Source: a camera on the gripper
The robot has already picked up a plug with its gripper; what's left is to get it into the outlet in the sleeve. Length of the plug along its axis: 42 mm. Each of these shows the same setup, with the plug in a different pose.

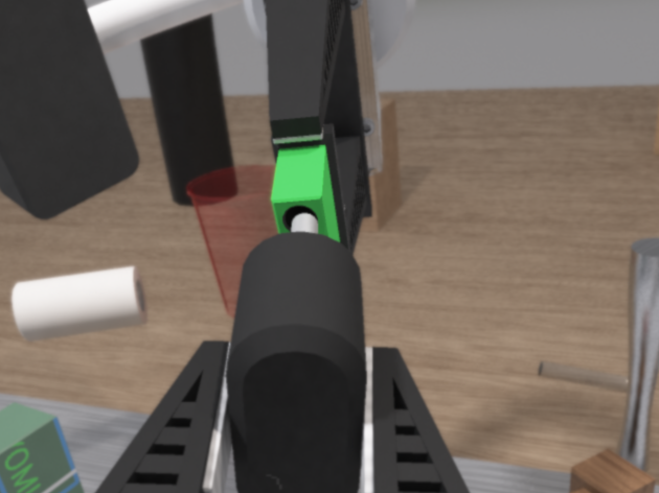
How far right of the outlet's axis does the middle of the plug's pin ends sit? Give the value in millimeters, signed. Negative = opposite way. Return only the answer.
-0.5
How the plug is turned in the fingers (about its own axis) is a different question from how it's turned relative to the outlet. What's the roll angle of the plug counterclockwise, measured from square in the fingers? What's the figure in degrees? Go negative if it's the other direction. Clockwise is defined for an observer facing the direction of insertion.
0
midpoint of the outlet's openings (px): (308, 263)
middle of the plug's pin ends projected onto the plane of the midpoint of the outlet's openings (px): (306, 249)
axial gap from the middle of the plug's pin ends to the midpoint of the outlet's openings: 6.3 mm

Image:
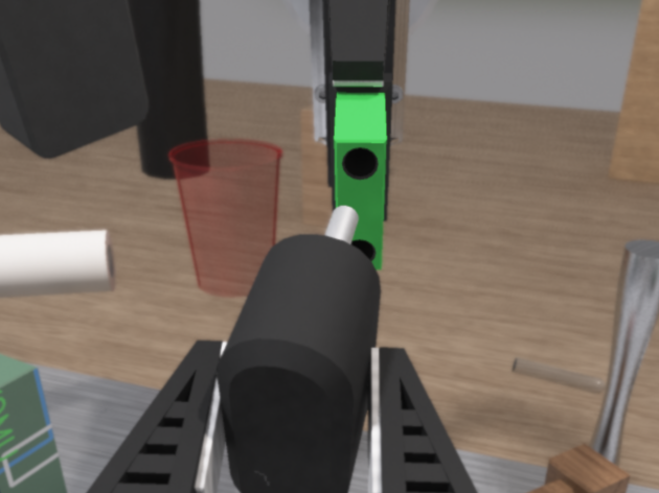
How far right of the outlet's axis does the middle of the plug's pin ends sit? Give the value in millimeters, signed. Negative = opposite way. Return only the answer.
-2.6
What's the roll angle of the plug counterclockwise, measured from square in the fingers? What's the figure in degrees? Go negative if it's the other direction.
0
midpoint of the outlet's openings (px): (359, 210)
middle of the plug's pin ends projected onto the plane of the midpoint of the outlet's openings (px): (345, 223)
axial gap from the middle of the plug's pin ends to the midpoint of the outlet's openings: 11.2 mm
